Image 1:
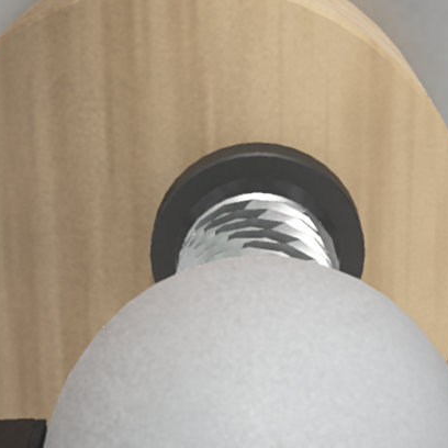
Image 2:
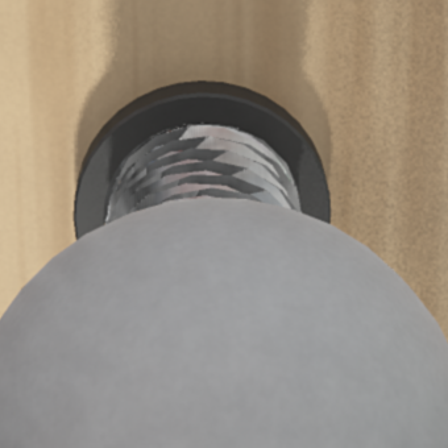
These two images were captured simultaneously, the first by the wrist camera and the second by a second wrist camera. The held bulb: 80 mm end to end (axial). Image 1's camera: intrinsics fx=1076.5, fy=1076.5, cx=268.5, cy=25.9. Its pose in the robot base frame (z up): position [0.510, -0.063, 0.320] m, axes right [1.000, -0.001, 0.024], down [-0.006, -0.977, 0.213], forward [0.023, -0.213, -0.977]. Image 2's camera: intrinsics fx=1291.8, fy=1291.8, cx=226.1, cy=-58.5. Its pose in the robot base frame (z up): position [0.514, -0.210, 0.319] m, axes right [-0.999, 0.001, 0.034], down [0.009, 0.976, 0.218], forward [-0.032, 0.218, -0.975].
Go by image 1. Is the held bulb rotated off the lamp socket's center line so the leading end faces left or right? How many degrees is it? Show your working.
Leading end at (257, 263)
30 mm back along its center line: (259, 358)
If it were straight, that would be at (260, 359)
The difference has a component of 1.3 px left
At about 7.43 px/mm, that's 1.3 / 7.43 = 0.2 mm
Its rear end leans asin(0.2 / 30) = 0° that way
Answer: 0°
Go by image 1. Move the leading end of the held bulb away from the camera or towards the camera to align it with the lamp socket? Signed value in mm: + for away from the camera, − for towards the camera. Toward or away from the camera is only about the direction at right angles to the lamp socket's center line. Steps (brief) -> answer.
Image 1: leading end at (257, 263), lamp socket at (257, 255)
Image 2: leading end at (203, 208), lamp socket at (202, 216)
Let g be the gap along the axis, d the offset away from image 1's camera, and s the offset to the right in image 1
s ≈ -0.1 mm
In image 1 it looks 1.2 mm out along the axis: 0.41 g + 0.91 d = 1.2
In image 2 it looks -1.0 mm out along the axis: 0.42 g - 0.91 d = -1.0
Solving: g = 0.2 mm, d = 1.2 mm
Answer: -1.2
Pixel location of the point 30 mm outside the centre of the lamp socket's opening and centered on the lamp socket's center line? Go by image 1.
(260, 349)
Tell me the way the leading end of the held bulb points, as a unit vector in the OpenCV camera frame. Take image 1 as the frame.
[-0.02, -0.21, 0.98]
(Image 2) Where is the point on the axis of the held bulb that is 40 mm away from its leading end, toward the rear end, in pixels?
(211, 371)
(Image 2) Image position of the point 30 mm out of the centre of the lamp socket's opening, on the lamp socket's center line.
(206, 330)
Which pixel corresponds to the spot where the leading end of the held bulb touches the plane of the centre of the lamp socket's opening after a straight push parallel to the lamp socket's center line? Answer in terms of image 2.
(203, 208)
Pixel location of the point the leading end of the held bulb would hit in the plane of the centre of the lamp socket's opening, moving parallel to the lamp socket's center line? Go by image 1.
(257, 262)
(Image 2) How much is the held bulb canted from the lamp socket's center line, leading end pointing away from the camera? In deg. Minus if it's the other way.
0
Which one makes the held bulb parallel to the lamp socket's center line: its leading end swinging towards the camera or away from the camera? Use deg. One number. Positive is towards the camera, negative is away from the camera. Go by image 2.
0
